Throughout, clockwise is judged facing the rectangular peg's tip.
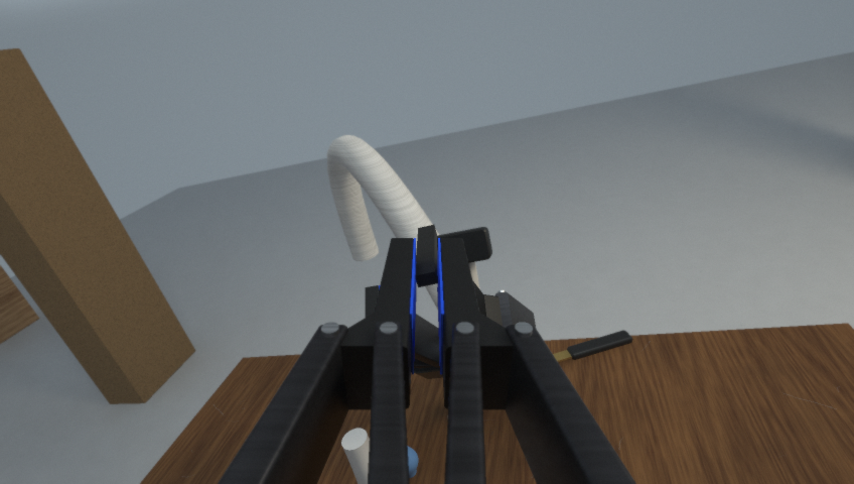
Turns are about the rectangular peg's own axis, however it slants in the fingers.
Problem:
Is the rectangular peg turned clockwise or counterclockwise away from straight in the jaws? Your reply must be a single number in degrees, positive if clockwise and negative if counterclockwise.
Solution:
14.1
